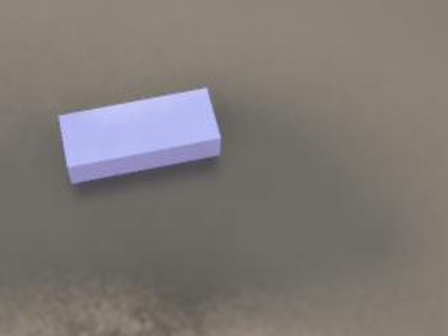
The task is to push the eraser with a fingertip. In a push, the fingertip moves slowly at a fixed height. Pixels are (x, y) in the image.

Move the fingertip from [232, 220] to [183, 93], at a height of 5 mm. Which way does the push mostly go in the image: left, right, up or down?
up

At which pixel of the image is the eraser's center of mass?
[139, 135]

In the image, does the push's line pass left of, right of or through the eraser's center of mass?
Right of it

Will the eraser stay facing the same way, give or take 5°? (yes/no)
no
